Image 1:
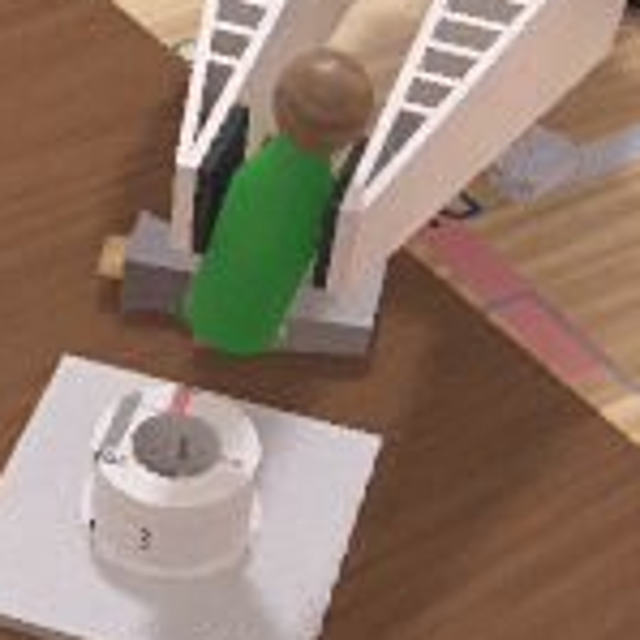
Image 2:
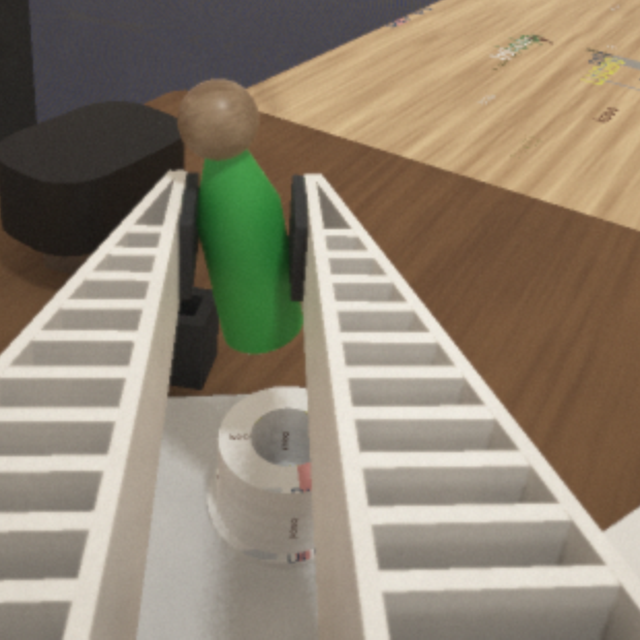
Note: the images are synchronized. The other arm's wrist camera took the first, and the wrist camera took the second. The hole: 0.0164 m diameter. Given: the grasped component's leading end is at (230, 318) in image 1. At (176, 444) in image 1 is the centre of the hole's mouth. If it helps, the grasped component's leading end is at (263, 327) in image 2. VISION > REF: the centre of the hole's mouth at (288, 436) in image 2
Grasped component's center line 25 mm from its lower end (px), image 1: (277, 208)
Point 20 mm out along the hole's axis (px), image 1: (183, 364)
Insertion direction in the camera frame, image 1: [-0.02, 0.63, 0.78]
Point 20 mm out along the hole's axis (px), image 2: (293, 362)
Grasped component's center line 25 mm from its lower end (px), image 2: (240, 220)
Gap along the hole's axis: 30.7 mm
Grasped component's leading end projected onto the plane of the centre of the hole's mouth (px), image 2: (257, 445)
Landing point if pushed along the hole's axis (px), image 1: (215, 445)
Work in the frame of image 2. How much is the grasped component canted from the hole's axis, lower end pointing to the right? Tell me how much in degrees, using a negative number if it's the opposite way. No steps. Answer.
12
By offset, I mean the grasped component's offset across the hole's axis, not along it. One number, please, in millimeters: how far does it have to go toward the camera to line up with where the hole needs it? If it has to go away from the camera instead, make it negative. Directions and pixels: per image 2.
-3.0 mm
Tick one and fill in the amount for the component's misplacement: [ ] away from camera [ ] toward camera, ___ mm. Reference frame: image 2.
Toward camera, 3.0 mm
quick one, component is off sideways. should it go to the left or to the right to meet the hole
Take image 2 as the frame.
to the right
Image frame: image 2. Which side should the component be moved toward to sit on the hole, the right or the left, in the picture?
right
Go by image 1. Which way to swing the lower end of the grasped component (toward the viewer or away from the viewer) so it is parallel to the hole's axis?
Toward
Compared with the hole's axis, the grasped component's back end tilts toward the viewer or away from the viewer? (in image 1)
Toward
